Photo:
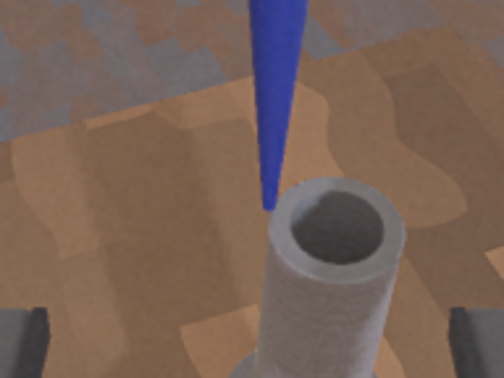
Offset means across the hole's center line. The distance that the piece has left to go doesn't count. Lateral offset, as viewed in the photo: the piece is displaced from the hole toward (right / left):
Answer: Left
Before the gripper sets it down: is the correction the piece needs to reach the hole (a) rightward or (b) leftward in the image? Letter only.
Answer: a
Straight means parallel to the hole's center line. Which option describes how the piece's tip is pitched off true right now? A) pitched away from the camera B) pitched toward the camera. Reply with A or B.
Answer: B
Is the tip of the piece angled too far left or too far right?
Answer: Too far right
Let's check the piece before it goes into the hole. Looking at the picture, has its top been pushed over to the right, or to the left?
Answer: Left
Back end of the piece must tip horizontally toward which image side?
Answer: Right
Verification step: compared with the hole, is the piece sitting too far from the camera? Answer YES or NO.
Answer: NO
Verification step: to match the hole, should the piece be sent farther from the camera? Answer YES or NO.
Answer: YES
